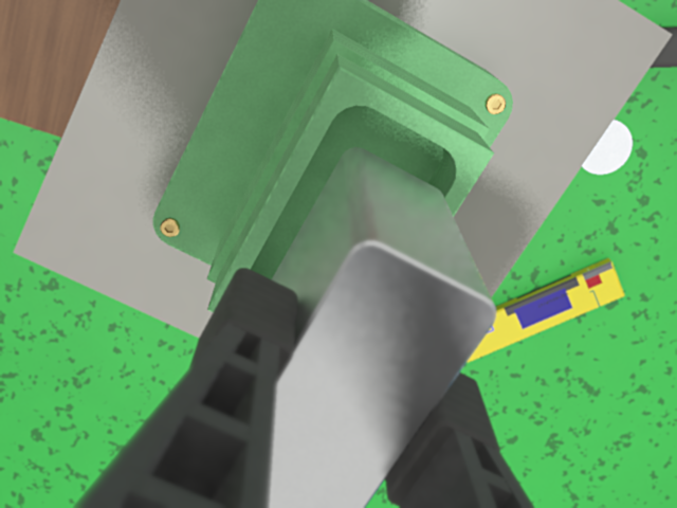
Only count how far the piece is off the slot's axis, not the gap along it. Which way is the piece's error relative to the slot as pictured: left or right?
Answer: Left
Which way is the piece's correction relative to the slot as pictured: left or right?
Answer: Right
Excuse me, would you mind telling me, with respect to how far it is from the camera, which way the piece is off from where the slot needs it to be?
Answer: Too far from the camera
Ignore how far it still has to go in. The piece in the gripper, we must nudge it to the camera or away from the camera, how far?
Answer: To the camera, 2.1 mm.
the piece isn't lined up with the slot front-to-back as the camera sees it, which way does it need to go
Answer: forward, toward the camera
